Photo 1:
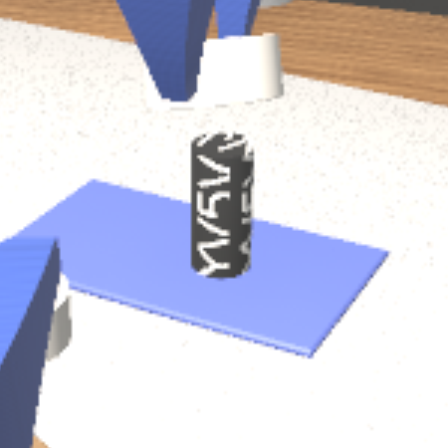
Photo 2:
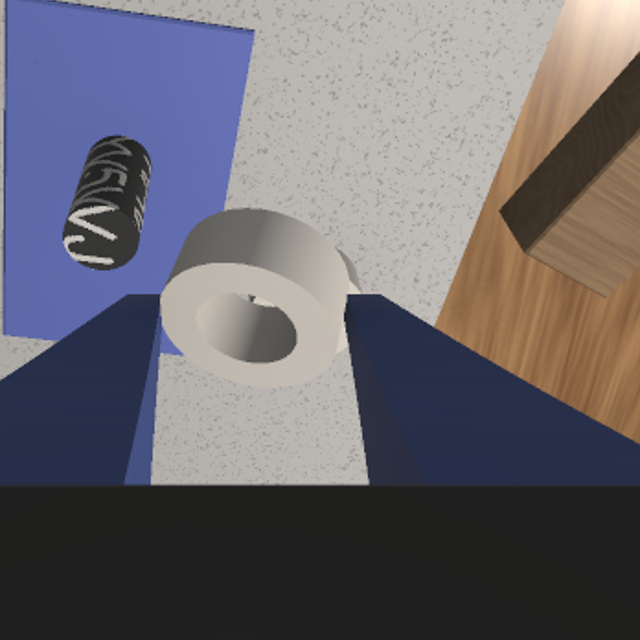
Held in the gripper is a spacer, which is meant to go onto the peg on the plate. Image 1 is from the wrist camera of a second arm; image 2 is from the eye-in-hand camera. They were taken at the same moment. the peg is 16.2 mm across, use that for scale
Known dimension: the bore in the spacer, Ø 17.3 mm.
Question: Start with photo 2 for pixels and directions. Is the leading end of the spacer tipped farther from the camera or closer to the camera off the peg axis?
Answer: closer

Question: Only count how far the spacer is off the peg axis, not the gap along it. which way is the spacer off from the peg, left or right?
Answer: right

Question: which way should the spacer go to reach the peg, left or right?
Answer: left

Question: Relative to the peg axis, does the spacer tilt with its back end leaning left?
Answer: yes

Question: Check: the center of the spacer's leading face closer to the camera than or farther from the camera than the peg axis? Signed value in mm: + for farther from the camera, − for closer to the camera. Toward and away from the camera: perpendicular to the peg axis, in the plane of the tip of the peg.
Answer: -12.1

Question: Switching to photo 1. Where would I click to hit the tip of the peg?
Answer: (222,144)

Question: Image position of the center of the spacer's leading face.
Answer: (215,101)

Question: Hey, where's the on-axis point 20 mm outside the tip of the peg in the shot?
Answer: (224,71)

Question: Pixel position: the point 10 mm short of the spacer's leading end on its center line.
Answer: (210,56)

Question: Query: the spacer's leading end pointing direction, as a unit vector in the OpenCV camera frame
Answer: [0.08, 0.99, 0.11]

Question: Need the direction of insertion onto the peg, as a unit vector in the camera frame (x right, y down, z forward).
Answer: [-0.04, 0.91, 0.41]

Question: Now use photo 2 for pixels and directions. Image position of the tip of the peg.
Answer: (100,238)

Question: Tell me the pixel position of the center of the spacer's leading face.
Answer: (264,272)

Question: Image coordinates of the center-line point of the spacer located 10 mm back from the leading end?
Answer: (251,313)

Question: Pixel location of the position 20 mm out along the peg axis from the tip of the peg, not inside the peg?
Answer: (87,293)

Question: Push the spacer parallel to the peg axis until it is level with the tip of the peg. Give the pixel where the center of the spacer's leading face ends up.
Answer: (258,203)

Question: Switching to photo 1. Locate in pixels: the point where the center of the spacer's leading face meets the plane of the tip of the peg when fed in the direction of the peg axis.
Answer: (213,205)
